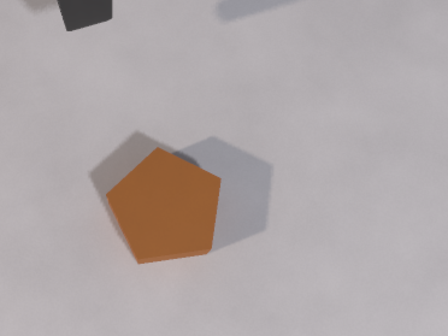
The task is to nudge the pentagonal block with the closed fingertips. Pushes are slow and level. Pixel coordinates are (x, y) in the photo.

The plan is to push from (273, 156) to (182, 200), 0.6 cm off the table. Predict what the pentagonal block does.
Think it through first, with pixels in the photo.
In the photo, it goes mostly left.
The center of mass is at (165, 209).
The push's line passes through the center of mass.
Pushing left, through the center of mass, slides it with almost no turn.
Answer: It slides along with almost no turn.
